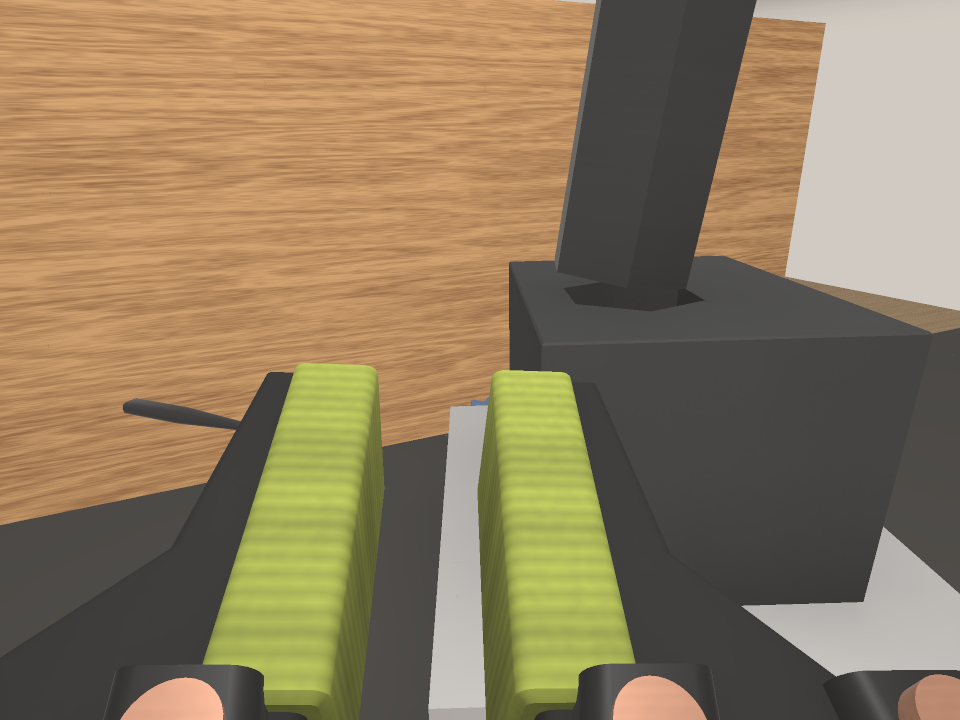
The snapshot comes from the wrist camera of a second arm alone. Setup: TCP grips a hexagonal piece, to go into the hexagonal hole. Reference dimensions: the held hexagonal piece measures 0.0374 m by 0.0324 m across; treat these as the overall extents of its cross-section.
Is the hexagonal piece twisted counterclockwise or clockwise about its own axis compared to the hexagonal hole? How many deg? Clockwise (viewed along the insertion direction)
6° clockwise
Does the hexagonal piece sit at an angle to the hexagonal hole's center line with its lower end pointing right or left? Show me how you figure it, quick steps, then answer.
Lower end at (615, 273)
50 mm back along its center line: (657, 65)
If it were straight, that would be at (628, 63)
The difference has a component of 29.8 px right
At about 4.4 px/mm, that's 29.8 / 4.4 = 6.8 mm
Its top leans asin(6.8 / 50) = 8° that way, so its lower end points left
Answer: Left
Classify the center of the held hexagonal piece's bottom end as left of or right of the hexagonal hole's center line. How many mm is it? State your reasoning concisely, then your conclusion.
Lower end at (615, 273), hexagonal hole at (630, 293)
Gap along the axis ≈ 5.5 mm
Pushed straight in, it lands at (614, 294)
Its miss has a component of 15.3 px left
Scale that way ≈ 3.82 px/mm
Offset = 15.3 / 3.82 = 4.0 mm
Answer: 4.0 mm left
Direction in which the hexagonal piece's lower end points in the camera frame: [-0.11, 0.93, 0.34]
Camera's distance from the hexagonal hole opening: 15.9 cm
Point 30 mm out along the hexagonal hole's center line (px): (638, 176)
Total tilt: 8°
